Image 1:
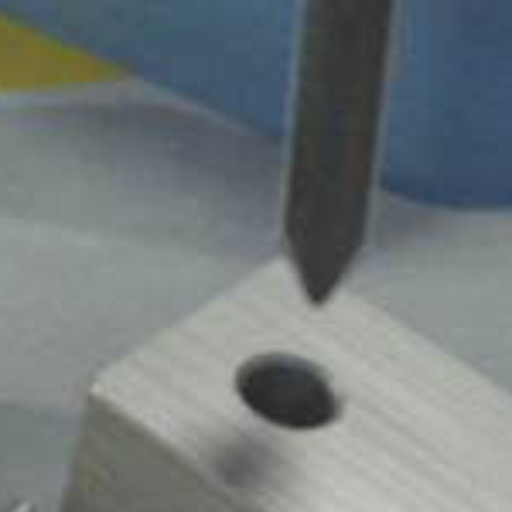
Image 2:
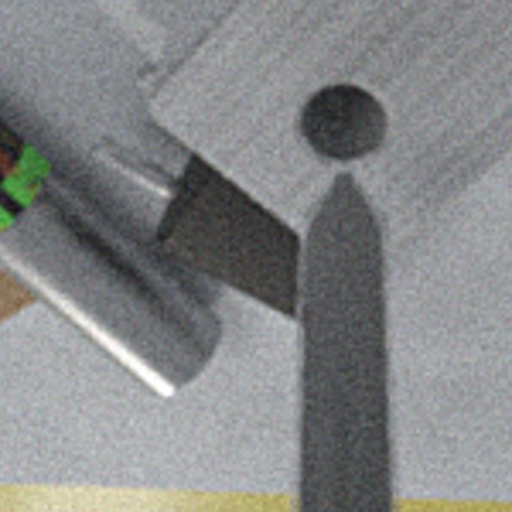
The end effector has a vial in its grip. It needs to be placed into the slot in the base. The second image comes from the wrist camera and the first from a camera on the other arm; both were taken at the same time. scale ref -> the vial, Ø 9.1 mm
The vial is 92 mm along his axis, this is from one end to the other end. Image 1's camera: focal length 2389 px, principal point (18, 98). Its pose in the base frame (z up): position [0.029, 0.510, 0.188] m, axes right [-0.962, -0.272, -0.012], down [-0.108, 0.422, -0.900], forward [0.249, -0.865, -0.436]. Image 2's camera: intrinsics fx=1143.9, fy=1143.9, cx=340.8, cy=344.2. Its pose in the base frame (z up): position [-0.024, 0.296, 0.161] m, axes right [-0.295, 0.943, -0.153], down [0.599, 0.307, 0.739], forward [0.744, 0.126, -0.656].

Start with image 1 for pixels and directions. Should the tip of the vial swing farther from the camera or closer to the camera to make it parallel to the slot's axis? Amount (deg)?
closer, 2 deg
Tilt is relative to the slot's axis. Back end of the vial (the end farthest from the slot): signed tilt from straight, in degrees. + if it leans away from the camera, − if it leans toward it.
-2°
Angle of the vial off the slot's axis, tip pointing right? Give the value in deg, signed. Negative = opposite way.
8
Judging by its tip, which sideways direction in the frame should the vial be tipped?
Left
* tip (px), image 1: (316, 303)
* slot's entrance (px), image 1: (290, 390)
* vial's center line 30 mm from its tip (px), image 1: (343, 50)
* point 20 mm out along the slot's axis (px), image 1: (335, 236)
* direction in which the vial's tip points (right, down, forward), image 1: [-0.01, 0.82, 0.57]
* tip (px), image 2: (344, 177)
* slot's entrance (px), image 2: (344, 126)
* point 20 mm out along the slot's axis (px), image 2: (344, 221)
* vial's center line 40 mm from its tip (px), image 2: (345, 479)
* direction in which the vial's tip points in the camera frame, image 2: [0.00, -0.74, 0.68]
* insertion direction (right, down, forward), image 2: [0.00, -0.63, 0.78]
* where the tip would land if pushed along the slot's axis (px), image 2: (344, 126)
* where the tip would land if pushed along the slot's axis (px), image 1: (291, 390)
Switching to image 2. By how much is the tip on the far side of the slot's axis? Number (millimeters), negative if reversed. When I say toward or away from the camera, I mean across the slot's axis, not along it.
0
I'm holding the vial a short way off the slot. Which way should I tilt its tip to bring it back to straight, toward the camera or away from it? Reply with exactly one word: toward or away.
away
